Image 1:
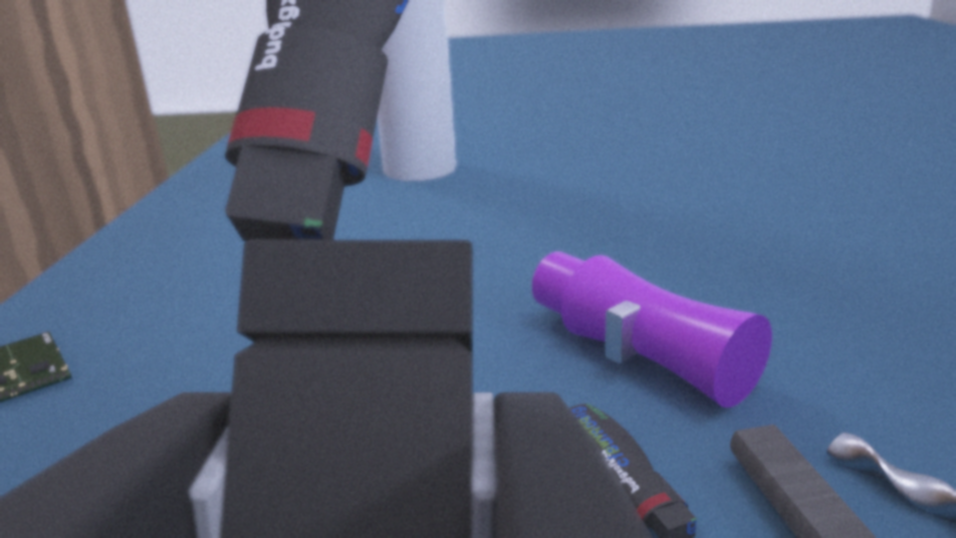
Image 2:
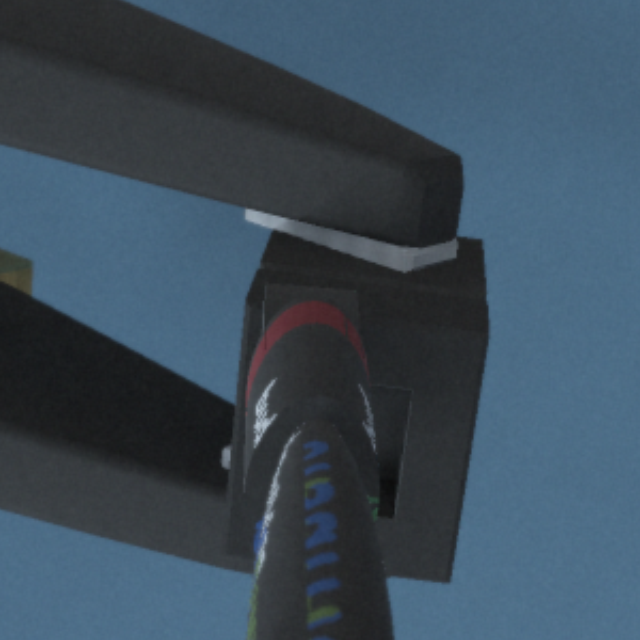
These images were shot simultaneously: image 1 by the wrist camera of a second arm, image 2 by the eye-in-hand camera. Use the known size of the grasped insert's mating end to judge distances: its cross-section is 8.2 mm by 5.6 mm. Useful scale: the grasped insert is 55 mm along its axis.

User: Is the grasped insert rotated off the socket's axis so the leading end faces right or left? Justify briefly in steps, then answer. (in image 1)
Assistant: Leading end at (279, 234)
20 mm back along its center line: (324, 45)
If it were straight, that would be at (294, 30)
The difference has a component of 30.4 px right
At about 10.87 px/mm, that's 30.4 / 10.87 = 2.8 mm
Its back end leans asin(2.8 / 20) = 8° that way, so its leading end points left
Answer: left
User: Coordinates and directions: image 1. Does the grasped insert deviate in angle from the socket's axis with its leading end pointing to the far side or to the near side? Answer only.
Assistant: near side
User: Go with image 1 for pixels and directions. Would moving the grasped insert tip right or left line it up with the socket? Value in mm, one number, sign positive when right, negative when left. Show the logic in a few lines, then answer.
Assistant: Leading end at (279, 234), socket at (371, 264)
Gap along the axis ≈ 1.7 mm
Pushed straight in, it lands at (278, 253)
Its miss has a component of 93.7 px left
Scale that way ≈ 11.57 px/mm
Offset = 93.7 / 11.57 = 8.1 mm
Answer: 8.1
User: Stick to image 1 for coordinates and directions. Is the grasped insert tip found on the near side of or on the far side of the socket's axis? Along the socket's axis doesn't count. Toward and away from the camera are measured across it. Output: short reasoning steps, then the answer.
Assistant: Image 1: leading end at (279, 234), socket at (371, 264)
Image 2: leading end at (305, 343), socket at (351, 449)
Let g be the gap along the axis, d the offset away from image 1's camera, and s the offset to the right in image 1
s ≈ -8.1 mm
In image 1 it looks 2.3 mm out along the axis: 0.96 g - 0.27 d - 0.02 s = 2.3
In image 2 it looks -3.8 mm across the axis (right is positive): 0.98 d + 0.21 s = -3.8
Solving: g = 1.6 mm, d = -2.1 mm
Answer: near side
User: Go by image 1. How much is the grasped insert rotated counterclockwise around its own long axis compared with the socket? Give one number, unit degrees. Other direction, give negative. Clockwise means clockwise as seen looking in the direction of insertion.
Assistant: 1
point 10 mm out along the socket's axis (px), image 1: (375, 162)
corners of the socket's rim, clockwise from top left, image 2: (308, 376), (411, 390), (393, 519), (293, 506)
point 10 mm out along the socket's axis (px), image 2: (342, 511)
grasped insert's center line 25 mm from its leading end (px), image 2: (313, 561)
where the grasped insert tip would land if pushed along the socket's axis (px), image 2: (307, 334)
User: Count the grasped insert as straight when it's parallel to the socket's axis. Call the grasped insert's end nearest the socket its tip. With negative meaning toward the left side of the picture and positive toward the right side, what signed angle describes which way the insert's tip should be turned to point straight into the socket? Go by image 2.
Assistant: +7°
